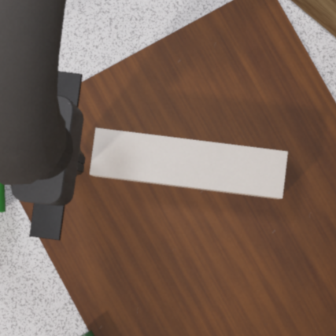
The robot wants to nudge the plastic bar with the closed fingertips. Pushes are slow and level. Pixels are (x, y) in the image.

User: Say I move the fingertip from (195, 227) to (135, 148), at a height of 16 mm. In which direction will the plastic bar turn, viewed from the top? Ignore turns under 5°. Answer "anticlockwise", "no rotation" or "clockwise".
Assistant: clockwise
